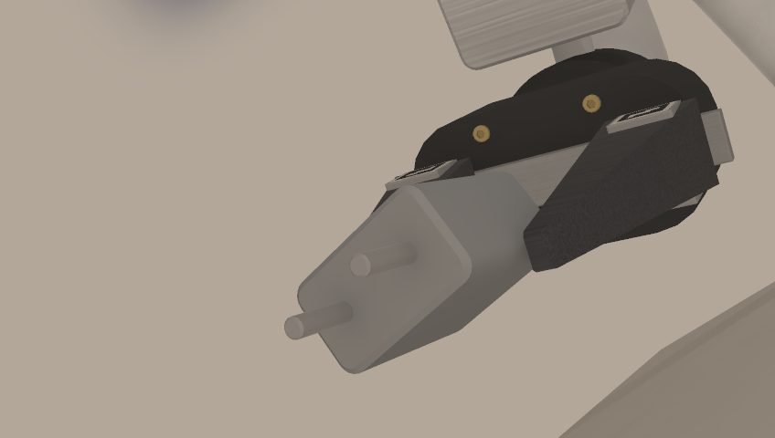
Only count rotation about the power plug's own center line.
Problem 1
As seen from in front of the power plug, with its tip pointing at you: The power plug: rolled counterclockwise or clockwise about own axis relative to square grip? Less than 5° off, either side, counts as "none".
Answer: Counterclockwise

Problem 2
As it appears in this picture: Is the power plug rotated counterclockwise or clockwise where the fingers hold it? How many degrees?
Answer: 26° counterclockwise

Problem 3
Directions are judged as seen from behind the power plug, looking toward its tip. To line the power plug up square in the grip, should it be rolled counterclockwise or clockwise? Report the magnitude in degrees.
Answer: 26° counterclockwise

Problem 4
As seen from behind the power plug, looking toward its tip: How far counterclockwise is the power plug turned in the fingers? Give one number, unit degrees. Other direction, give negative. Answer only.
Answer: -26
